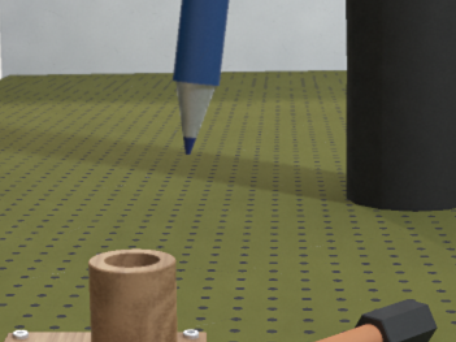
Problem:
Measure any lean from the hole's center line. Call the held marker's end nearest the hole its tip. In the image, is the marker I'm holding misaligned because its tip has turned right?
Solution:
No
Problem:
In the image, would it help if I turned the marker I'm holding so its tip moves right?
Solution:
Yes
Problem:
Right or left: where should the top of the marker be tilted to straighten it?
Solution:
left
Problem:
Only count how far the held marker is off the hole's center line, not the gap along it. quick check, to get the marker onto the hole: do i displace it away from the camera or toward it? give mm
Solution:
away from the camera, 27 mm
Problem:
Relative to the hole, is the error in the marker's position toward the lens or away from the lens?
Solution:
Toward the lens
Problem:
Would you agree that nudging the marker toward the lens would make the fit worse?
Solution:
Yes
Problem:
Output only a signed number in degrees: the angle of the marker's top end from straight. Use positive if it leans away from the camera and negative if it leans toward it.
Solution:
4
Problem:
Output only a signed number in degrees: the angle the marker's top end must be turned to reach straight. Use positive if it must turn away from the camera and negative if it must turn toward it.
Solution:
-4
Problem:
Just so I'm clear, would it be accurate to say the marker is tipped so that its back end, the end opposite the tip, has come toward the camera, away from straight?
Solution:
No
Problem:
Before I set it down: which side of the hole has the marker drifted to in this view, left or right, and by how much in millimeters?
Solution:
Right, 17 millimeters
